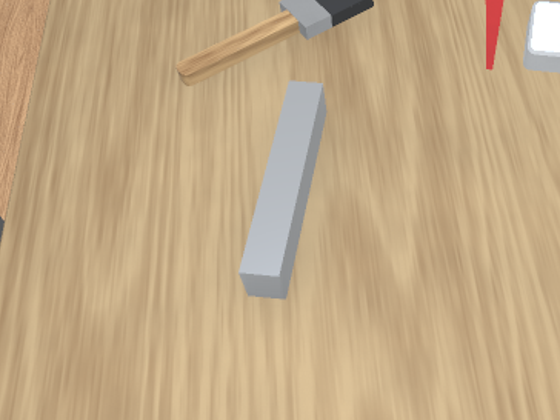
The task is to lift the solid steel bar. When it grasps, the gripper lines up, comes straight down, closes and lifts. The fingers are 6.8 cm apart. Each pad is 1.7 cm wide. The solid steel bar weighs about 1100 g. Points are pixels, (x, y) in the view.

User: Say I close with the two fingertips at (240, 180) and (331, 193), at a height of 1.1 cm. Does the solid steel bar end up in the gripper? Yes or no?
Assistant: Yes
